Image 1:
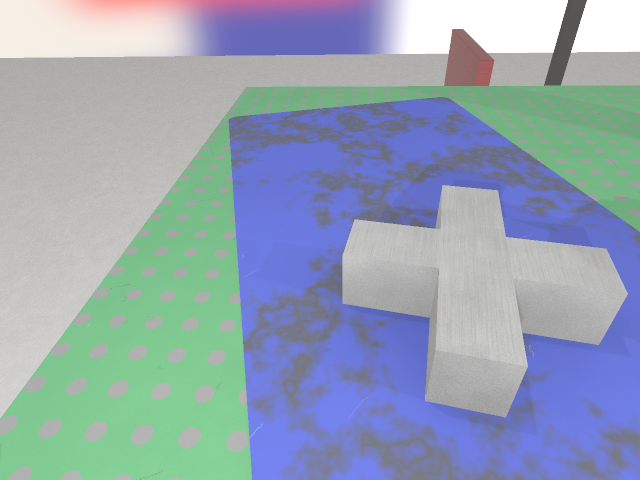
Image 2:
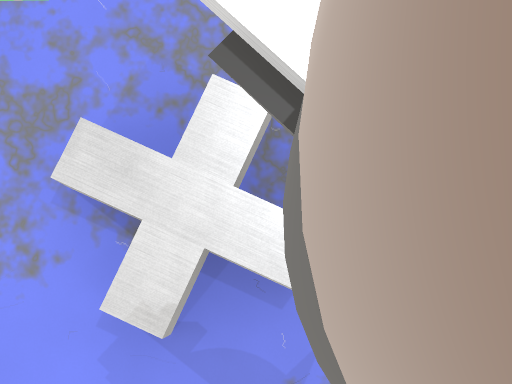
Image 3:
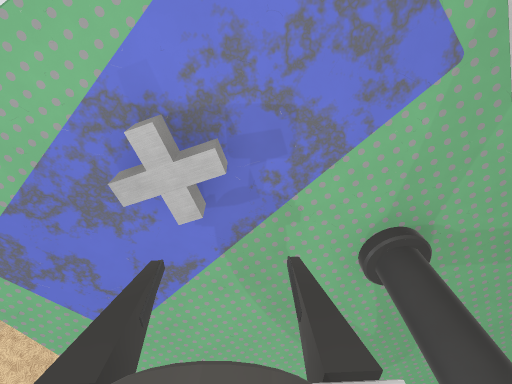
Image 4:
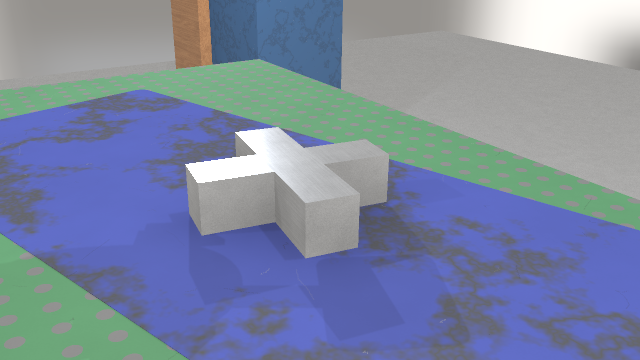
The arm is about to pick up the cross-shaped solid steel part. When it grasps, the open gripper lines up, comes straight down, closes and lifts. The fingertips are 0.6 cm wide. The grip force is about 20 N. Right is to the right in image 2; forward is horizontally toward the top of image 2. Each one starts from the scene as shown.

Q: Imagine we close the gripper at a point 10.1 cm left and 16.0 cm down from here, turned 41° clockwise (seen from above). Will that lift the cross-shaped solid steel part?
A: No.

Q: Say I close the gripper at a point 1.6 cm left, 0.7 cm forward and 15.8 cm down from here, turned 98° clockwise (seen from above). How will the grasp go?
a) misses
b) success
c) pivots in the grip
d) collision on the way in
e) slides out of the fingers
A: e

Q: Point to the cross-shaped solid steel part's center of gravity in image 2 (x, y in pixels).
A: (191, 206)

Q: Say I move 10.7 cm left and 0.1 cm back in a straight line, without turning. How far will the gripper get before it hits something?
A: All the way

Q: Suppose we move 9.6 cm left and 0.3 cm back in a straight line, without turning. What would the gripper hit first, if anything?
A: Nothing

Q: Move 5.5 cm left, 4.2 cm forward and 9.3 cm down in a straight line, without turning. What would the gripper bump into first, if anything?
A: Nothing
